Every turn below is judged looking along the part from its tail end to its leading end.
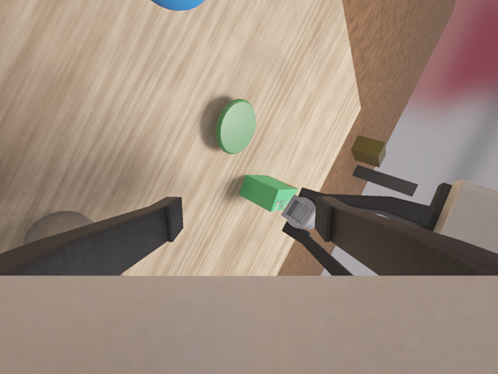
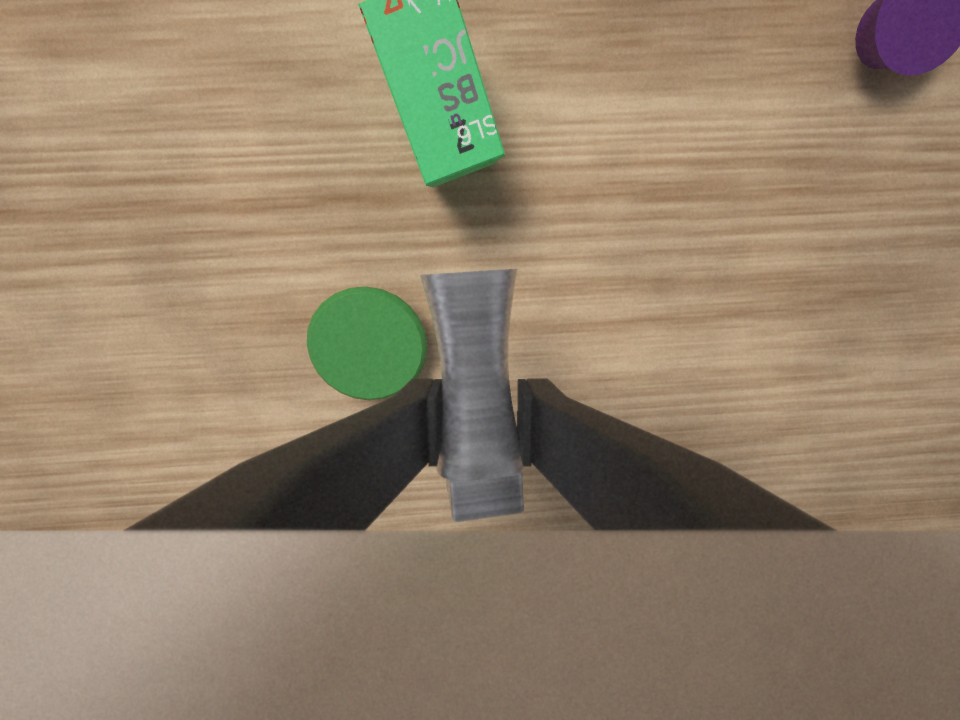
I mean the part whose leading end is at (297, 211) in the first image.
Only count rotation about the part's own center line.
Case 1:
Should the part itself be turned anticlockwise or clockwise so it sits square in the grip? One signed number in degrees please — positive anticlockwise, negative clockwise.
-9
